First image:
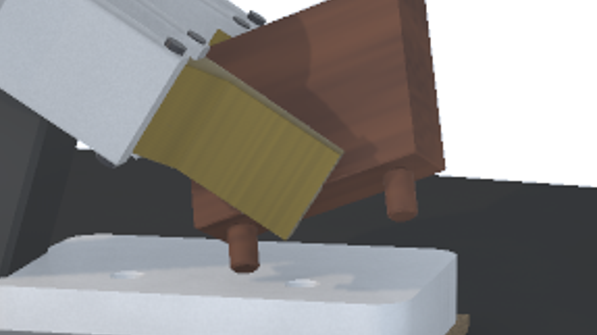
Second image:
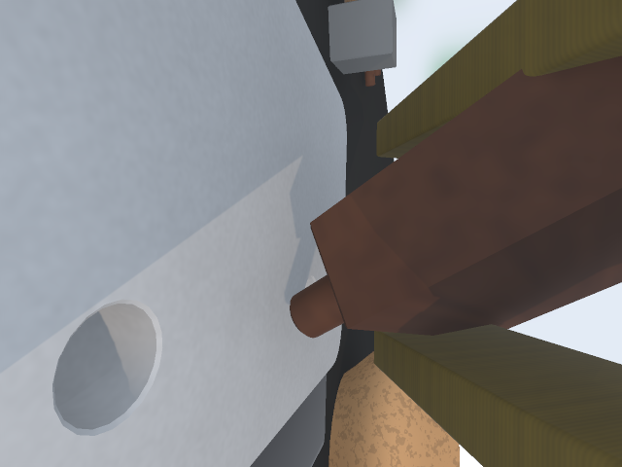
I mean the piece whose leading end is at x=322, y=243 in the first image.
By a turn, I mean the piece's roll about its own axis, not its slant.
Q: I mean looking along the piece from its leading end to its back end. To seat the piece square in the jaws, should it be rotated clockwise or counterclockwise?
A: Clockwise
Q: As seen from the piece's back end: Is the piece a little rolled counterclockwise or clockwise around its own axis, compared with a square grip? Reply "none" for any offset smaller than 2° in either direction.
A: Clockwise
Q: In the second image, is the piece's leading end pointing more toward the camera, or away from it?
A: Away
